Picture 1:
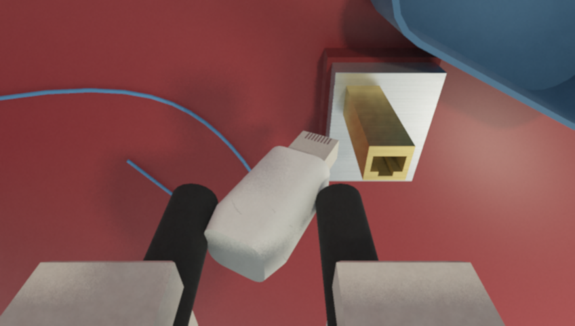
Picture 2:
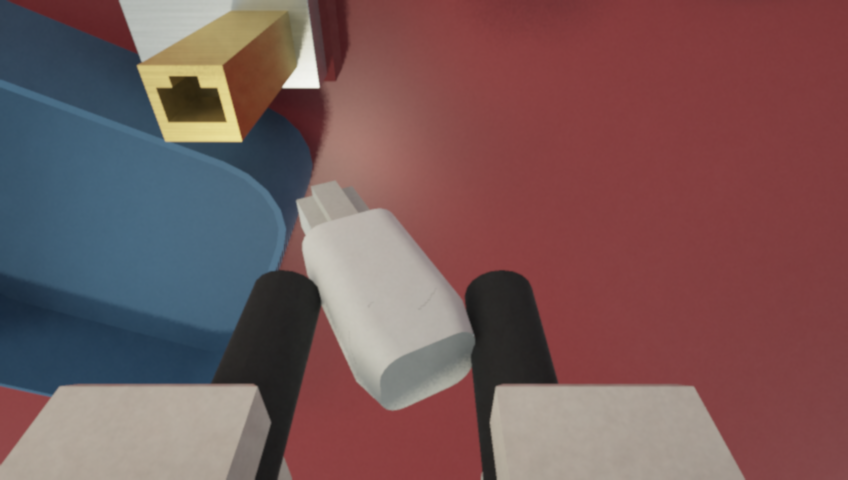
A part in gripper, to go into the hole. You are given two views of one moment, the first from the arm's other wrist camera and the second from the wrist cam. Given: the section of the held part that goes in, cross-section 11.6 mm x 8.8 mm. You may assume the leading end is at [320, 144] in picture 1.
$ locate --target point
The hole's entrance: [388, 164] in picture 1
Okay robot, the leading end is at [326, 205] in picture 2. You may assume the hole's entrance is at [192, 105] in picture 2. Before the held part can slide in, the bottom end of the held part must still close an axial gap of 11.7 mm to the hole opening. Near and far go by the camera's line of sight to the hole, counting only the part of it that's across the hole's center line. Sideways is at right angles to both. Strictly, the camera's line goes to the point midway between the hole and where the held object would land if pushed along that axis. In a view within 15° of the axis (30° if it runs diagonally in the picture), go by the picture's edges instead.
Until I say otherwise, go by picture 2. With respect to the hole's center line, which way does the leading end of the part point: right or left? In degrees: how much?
21° left
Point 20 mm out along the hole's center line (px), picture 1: [404, 202]
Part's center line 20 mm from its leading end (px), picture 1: [291, 182]
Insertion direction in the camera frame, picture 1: [0.00, -0.60, 0.80]
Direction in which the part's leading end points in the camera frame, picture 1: [0.46, -0.53, 0.71]
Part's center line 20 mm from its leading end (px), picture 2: [361, 262]
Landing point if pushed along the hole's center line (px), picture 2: [335, 177]
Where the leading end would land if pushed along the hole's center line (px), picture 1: [317, 124]
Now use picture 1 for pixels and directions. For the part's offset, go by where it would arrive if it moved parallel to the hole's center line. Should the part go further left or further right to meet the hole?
right
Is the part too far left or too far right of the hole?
left
